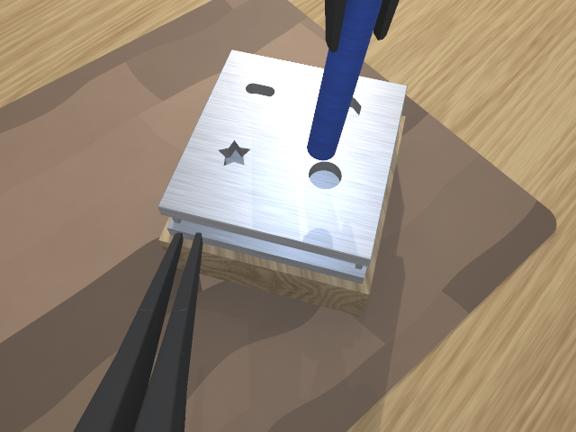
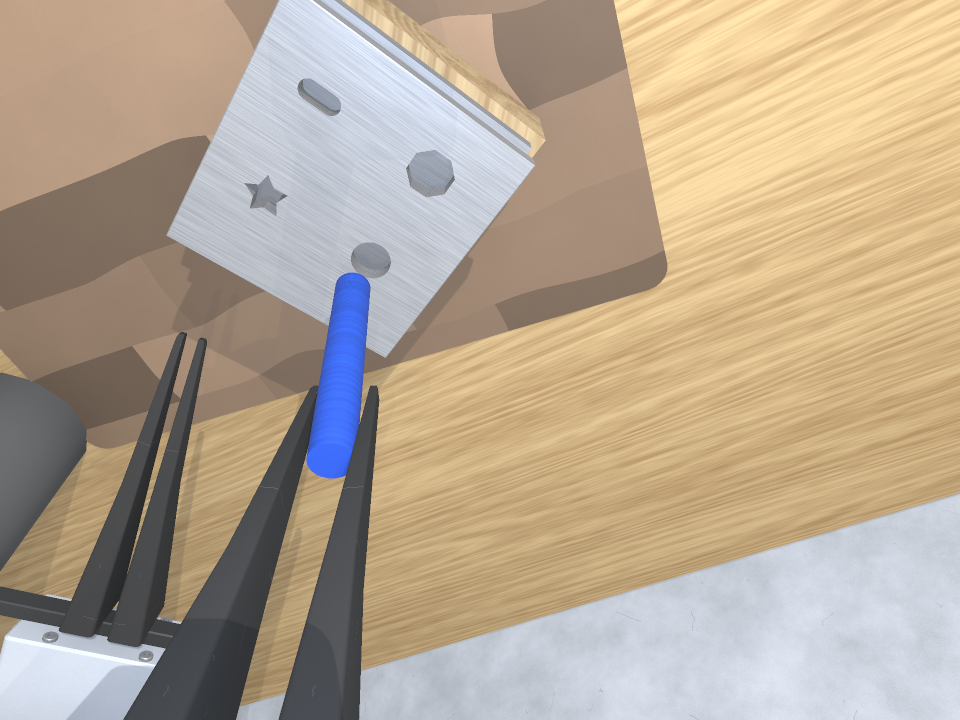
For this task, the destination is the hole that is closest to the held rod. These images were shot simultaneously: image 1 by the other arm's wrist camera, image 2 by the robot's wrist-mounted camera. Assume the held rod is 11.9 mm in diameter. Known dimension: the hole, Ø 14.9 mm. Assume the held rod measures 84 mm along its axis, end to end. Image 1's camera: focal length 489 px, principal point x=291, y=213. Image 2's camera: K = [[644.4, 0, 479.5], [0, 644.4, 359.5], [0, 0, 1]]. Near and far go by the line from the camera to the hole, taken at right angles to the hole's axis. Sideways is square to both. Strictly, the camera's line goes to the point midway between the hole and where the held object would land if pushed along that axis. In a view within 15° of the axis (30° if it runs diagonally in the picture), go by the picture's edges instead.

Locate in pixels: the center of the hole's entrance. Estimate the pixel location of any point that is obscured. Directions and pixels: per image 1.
x=325, y=175
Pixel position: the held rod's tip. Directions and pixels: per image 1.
x=321, y=148
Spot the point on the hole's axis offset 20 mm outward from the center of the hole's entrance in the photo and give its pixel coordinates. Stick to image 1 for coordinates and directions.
x=328, y=148
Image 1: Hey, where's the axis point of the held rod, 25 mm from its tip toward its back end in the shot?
x=332, y=106
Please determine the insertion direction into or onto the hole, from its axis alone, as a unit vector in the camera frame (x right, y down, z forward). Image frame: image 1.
[-0.01, 0.49, 0.87]
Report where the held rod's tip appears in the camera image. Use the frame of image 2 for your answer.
x=353, y=287
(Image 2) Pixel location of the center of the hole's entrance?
x=370, y=260
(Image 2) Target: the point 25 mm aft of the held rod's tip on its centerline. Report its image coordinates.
x=348, y=327
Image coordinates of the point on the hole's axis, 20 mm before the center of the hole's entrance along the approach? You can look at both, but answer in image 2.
x=363, y=286
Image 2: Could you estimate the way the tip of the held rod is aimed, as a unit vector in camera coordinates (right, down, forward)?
[-0.10, -0.59, 0.80]
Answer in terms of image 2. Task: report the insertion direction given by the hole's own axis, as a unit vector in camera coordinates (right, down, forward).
[0.00, -0.57, 0.82]
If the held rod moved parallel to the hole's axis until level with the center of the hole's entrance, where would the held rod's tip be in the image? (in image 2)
x=362, y=260
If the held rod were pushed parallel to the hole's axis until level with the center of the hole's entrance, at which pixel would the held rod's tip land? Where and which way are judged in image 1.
x=318, y=177
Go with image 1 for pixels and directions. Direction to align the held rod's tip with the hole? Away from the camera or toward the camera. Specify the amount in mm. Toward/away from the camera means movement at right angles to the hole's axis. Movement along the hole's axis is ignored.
1.5 mm away
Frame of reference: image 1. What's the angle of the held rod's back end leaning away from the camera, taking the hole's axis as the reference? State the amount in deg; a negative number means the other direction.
1
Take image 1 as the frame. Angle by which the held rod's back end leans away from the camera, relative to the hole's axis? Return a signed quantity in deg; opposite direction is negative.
1
